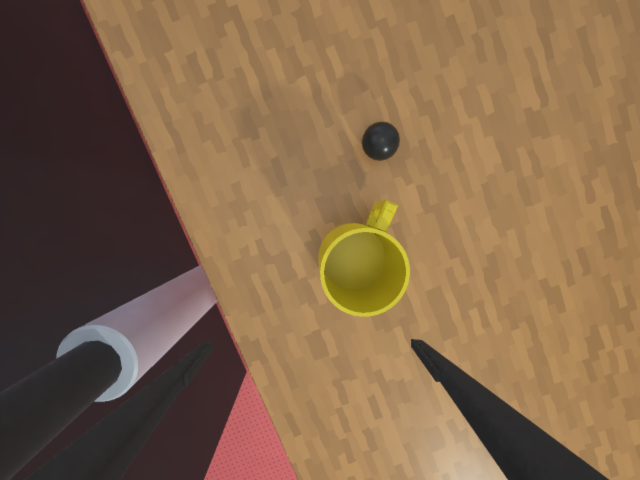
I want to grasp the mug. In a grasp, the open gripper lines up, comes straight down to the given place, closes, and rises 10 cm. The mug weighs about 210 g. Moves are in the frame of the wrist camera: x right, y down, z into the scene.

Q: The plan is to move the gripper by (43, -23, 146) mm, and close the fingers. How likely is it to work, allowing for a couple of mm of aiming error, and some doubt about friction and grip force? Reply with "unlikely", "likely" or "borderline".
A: likely

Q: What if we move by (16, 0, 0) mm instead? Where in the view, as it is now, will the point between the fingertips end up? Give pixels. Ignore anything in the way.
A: (345, 344)

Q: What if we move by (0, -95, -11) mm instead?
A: (312, 138)
